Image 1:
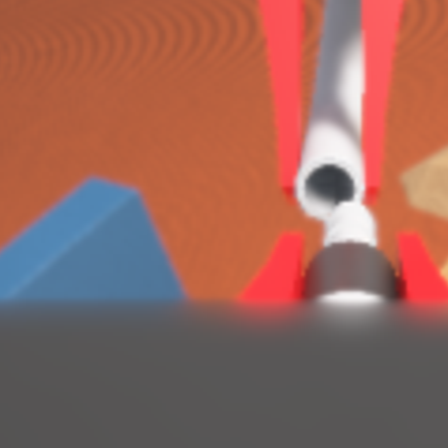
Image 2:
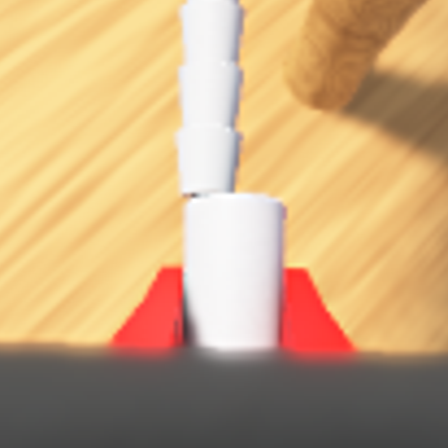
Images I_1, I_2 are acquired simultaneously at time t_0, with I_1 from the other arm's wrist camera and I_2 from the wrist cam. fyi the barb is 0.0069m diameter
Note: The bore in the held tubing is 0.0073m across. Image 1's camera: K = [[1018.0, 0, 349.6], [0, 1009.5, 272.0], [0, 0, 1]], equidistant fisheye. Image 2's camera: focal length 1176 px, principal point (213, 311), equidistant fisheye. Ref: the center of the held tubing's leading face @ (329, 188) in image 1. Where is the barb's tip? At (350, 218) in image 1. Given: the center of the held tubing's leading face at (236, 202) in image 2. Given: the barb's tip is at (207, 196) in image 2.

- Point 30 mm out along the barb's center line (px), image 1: (350, 170)
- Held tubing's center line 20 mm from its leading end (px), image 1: (331, 158)
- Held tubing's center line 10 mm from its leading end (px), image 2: (233, 304)
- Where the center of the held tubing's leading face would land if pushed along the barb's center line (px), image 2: (236, 189)
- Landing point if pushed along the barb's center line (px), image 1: (329, 191)
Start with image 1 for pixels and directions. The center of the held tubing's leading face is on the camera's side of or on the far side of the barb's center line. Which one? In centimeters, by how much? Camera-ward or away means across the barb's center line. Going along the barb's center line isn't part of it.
0.40 cm to the camera's side
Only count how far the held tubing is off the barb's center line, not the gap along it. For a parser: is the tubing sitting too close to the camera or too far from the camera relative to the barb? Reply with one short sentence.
It is too close to the camera.
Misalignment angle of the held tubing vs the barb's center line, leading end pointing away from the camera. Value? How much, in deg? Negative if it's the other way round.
0
